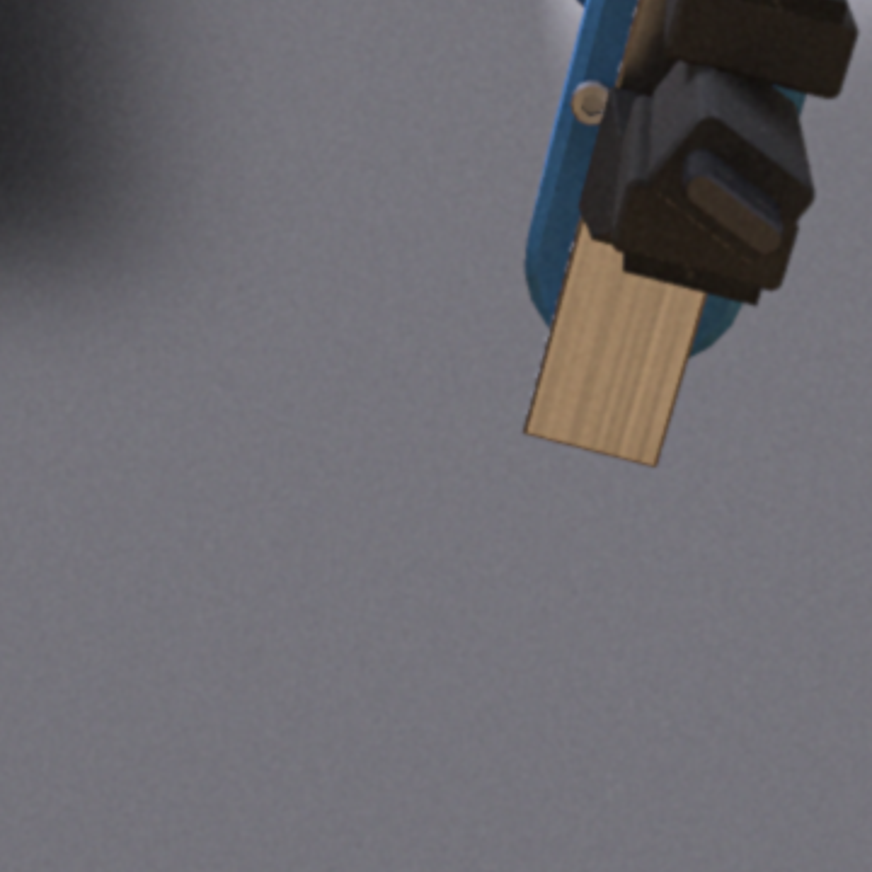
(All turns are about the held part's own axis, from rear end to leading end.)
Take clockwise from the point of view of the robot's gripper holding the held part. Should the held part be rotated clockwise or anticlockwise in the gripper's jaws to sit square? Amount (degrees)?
23.4° clockwise
